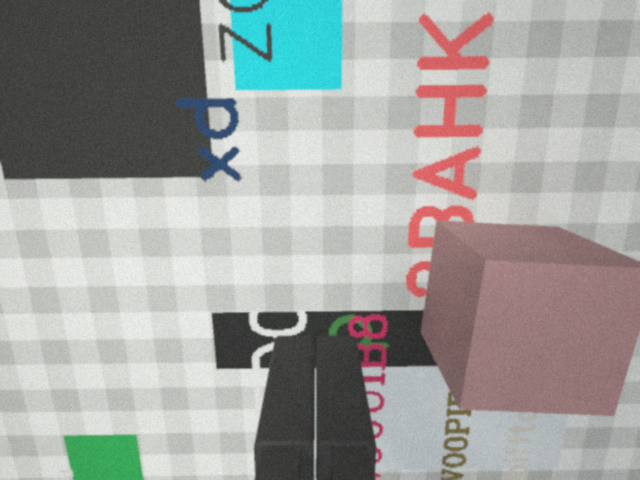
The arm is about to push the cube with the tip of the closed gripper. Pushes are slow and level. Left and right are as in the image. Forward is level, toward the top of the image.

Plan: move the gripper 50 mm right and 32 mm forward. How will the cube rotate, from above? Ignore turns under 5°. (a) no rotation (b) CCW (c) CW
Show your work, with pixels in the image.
The push goes from (315, 350) to (531, 225).
In the image, it goes mostly right.
The center of mass is at (515, 307). Projected to the push's height, it's at (519, 311).
The push's line passes above the center of mass.
Pushing right, above the center of mass, turns it clockwise.
Answer: c
